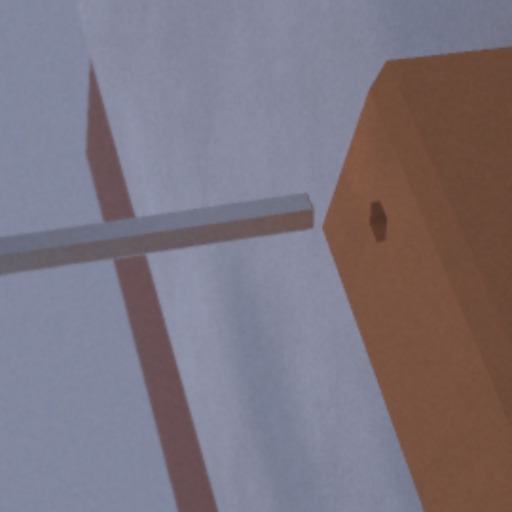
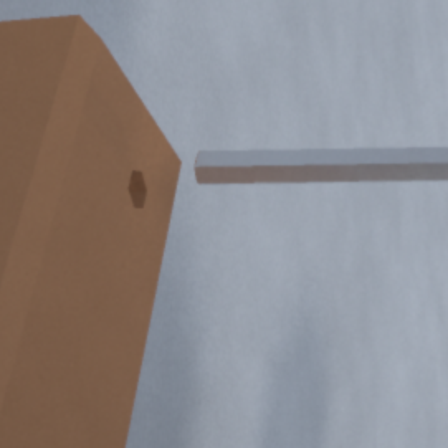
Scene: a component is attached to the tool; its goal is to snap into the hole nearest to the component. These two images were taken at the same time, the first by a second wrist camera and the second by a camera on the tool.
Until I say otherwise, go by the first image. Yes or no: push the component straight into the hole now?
No. Swing the component's rear end 2° toward the top of the picture and 4° to the far side, pivoting on its leading end. Shift the component 1.7 mm toward the bottom of the picture and 1.2 mm to the near side. Then guide it straight in.
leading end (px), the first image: (307, 211)
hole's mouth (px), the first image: (378, 221)
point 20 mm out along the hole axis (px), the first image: (175, 243)
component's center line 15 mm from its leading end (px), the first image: (160, 233)
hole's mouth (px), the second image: (137, 189)
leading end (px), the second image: (200, 168)
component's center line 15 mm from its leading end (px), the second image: (337, 165)
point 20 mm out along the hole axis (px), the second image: (323, 173)
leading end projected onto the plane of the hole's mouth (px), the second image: (141, 173)
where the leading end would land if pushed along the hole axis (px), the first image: (371, 204)
